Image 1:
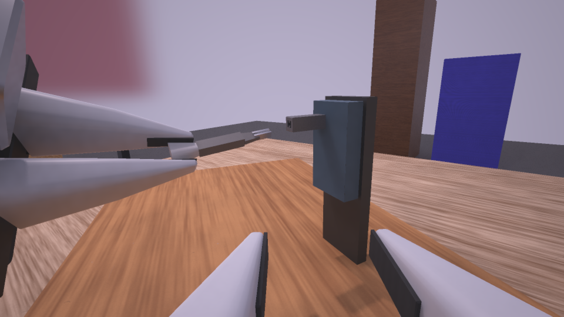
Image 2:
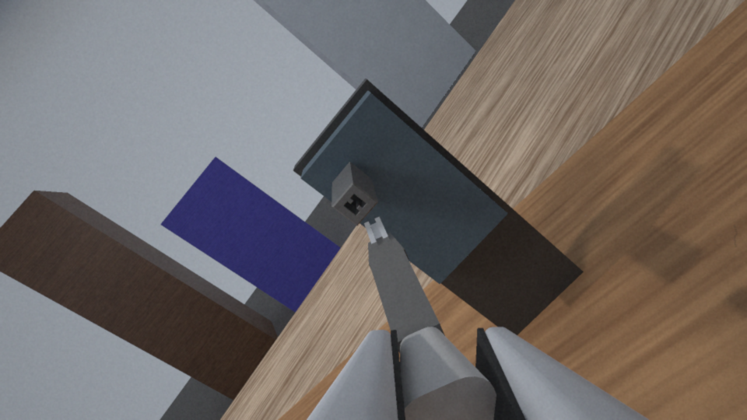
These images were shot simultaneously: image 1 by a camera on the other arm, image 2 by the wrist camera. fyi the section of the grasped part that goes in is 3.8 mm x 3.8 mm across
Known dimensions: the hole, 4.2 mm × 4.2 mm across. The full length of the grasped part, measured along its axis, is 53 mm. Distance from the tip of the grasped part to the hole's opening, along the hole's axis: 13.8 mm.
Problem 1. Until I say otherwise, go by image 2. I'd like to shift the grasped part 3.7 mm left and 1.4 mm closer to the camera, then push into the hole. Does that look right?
Not yet. Tilt the grasped part's tail end 4 degrees left and 4 degrees closer to the camera, pivoting on its tip. Turn it 27 degrees counterclockwise, as seen from its tail end. Then make that move, and push it straight in.
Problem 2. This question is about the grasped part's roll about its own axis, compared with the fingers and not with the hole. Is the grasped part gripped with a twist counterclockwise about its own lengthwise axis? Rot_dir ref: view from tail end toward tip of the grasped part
Yes
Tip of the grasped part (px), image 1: x=269, y=132
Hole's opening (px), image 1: x=289, y=124
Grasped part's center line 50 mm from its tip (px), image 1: x=178, y=153
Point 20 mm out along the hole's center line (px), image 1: x=258, y=127
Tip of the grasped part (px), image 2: x=374, y=226
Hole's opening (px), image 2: x=355, y=204
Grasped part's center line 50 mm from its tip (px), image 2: x=442, y=395
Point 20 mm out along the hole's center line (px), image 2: x=359, y=234
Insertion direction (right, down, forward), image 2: [-0.09, -0.33, 0.94]
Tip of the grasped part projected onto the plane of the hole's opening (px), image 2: x=369, y=207
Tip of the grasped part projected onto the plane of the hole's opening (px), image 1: x=290, y=130
